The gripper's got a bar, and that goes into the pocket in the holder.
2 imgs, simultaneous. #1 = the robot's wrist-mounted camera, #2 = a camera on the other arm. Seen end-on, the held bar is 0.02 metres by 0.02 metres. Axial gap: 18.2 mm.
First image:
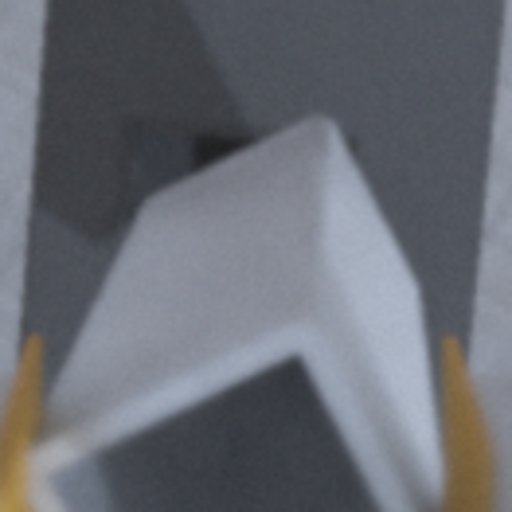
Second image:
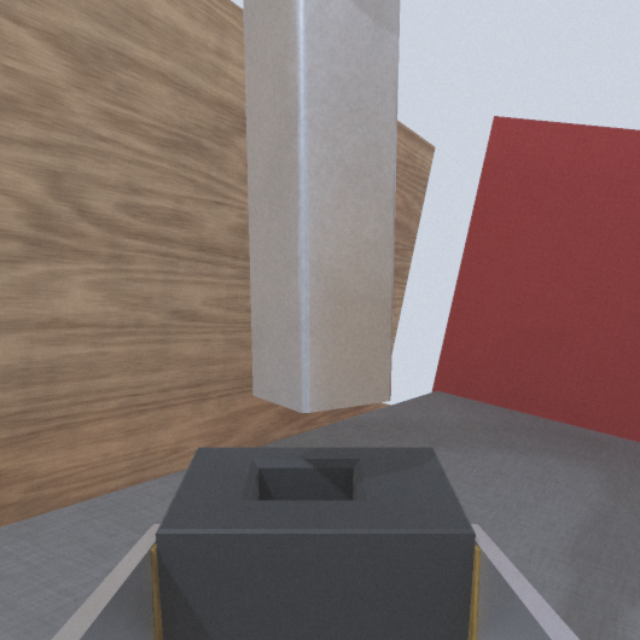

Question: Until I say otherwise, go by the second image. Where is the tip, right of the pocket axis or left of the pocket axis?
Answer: Right
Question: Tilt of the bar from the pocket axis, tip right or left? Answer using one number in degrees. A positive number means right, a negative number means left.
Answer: 0
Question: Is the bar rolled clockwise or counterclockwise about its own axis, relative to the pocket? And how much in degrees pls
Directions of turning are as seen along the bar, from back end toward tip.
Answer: Counterclockwise, 32 deg
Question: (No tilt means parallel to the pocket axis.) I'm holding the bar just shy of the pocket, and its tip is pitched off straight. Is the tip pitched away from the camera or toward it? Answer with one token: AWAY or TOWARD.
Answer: TOWARD
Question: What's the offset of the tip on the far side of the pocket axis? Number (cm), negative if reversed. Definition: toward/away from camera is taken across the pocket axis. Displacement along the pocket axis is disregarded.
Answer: -0.4
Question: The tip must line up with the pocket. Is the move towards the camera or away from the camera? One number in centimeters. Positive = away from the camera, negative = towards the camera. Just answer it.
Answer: 0.4
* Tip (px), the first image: (279, 250)
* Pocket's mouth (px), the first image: (229, 241)
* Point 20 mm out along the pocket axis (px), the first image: (229, 283)
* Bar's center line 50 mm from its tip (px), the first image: (259, 386)
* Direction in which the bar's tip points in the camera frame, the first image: [0.07, -0.11, 0.99]
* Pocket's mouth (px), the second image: (305, 478)
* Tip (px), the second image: (320, 397)
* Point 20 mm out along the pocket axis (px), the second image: (304, 383)
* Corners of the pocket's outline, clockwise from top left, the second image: (257, 461), (353, 461), (358, 497), (249, 497)
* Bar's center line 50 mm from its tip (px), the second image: (320, 117)
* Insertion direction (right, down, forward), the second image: [0.00, 0.95, 0.30]
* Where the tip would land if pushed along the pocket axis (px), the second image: (320, 486)
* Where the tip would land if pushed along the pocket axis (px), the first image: (276, 215)
